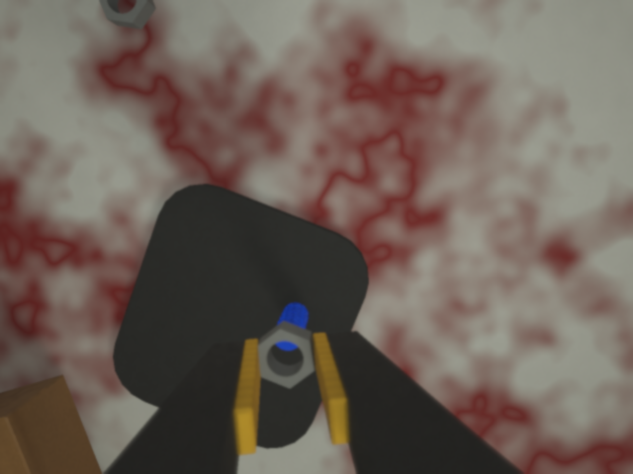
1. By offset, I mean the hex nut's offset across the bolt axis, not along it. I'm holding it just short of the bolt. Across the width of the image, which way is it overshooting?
To the right.
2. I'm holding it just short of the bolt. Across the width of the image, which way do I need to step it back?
To the left.
